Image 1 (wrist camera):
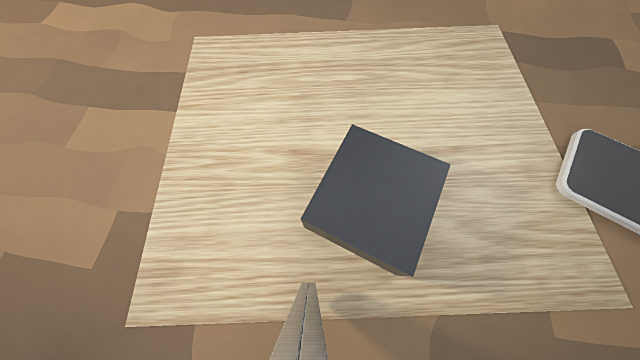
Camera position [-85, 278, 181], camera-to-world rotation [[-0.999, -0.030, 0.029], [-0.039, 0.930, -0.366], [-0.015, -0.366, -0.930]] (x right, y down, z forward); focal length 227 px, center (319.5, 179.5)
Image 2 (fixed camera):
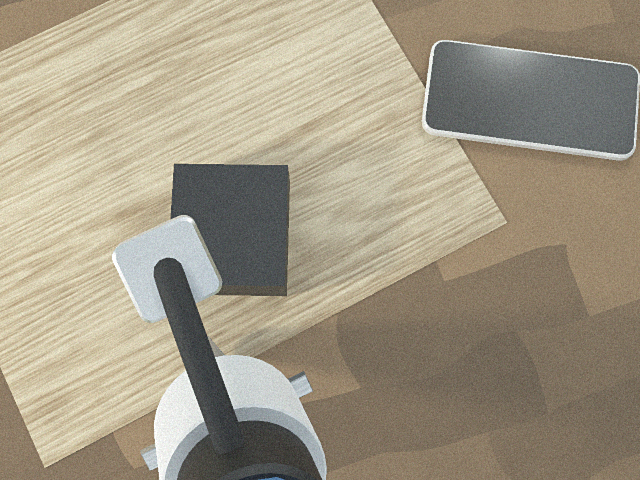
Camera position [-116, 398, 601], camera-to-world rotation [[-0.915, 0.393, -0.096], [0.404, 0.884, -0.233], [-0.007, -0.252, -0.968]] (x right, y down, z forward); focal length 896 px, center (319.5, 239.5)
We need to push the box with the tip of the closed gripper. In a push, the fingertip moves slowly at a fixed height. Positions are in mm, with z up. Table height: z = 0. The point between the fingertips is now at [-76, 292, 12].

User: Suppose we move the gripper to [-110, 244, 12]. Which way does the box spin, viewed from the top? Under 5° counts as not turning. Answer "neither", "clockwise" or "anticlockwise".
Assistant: neither

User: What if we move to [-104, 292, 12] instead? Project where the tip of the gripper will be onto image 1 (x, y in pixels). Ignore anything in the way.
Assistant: [350, 292]
